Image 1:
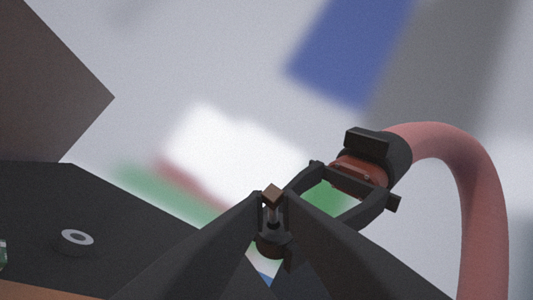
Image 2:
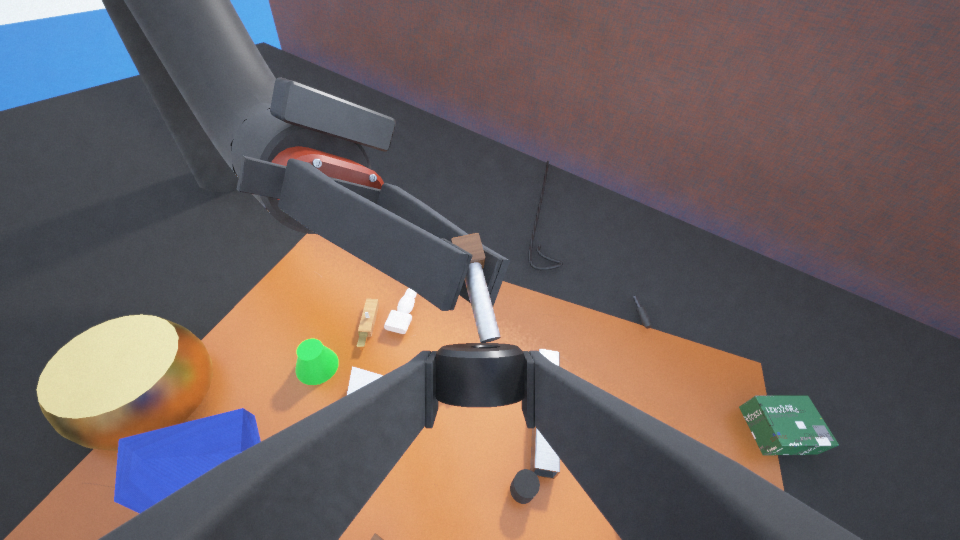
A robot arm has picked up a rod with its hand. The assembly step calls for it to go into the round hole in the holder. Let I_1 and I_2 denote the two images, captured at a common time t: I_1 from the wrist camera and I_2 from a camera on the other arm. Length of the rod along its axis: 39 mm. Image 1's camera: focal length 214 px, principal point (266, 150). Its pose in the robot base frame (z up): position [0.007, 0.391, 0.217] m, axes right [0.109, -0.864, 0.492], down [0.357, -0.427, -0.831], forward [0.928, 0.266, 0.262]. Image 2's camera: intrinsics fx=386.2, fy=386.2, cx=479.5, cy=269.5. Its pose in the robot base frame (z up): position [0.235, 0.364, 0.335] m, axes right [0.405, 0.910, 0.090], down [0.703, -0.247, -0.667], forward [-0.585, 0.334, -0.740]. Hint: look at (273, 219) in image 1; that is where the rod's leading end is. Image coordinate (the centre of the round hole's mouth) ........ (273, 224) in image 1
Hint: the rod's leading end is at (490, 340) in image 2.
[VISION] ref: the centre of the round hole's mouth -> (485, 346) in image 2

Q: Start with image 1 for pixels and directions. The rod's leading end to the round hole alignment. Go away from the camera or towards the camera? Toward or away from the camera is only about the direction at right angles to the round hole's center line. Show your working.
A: Image 1: tip at (273, 219), round hole at (273, 224)
Image 2: tip at (490, 340), round hole at (485, 346)
Let g be the gap along the axis, d the offset away from image 1's camera, and s the offset to the right in image 1
s ≈ -0.1 mm
In image 1 it looks 3.5 mm out along the axis: 0.68 g + 0.73 d = 3.5
In image 2 it looks 2.3 mm out along the axis: 0.99 g - 0.08 d - 0.08 s = 2.3
Solving: g = 2.5 mm, d = 2.5 mm
Answer: Towards
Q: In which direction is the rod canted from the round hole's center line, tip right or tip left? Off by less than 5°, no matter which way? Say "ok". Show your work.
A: Tip at (273, 219)
30 mm back along its center line: (272, 199)
If it were straight, that would be at (272, 187)
The difference has a component of 0.4 px left
At about 1.51 px/mm, that's 0.4 / 1.51 = 0.3 mm
Its tail end leans asin(0.3 / 30) = 1° that way, so its tip points right
Answer: ok
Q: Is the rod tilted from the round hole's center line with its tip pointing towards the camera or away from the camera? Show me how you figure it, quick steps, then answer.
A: If it were straight, the rod would be seen about 44° from end-on
It's seen about 24° from end-on
Its tail end leans 44 - 24 = 20° towards the camera, so its tip points away from the camera
Answer: Away
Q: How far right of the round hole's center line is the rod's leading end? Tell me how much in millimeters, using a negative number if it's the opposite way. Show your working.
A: Tip at (273, 219), round hole at (273, 224)
Gap along the axis ≈ 2.5 mm
Pushed straight in, it lands at (273, 221)
Its miss has a component of 0.2 px left
Scale that way ≈ 1.34 px/mm
Offset = 0.2 / 1.34 = 0.1 mm
Answer: -0.1
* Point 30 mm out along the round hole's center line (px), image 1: (273, 192)
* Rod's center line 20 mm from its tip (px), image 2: (476, 287)
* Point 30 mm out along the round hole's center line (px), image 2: (484, 262)
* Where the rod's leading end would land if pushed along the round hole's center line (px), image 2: (490, 347)
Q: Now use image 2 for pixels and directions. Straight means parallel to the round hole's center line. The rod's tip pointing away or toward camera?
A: toward
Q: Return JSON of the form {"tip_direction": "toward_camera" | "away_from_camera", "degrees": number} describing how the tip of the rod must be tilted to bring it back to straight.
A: {"tip_direction": "away_from_camera", "degrees": 15}
